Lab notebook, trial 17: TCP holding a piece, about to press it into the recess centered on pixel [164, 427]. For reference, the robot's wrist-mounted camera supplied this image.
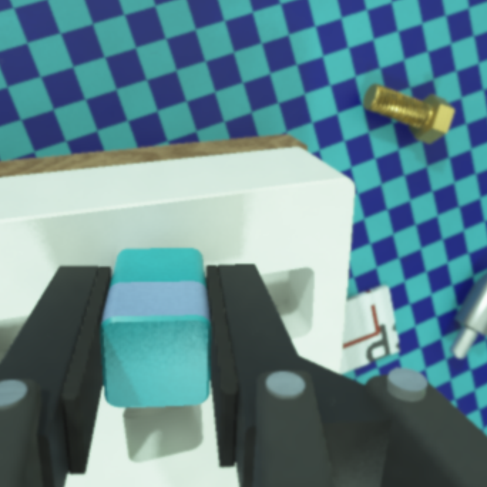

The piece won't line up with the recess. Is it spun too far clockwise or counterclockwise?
It's spun 3° too far clockwise.

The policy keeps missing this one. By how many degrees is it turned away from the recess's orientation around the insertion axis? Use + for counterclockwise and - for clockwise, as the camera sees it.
-3°

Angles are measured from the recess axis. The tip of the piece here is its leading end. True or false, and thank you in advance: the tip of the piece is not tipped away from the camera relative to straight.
False

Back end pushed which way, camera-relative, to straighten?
Away from the camera.

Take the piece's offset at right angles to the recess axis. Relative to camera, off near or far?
Near

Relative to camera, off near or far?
Near

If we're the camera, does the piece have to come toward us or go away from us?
away from us

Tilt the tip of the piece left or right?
Left

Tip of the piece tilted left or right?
Right

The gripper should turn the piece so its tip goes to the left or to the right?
So the tip goes to the left.
